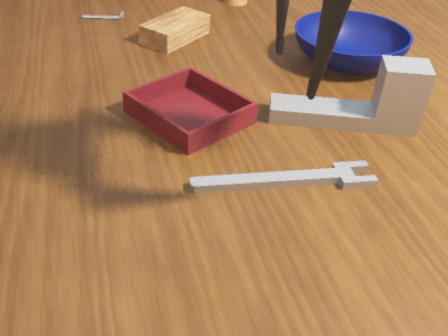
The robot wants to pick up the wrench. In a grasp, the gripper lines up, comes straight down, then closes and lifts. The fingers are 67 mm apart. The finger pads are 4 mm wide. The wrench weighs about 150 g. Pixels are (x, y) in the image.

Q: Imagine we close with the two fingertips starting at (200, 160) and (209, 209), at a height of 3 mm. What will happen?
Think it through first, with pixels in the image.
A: Way in: clear.
The fingers overlap it by 5 mm from their tips.
Width at the pads: 13 mm
Once gripped, the pads press on it head-on.
Weight: about 150 g
Center of mass: (290, 179), 75 mm horizontally from the middle of where it's gripped
The pads can hold that.
Answer: It's held firmly, and lifts cleanly.
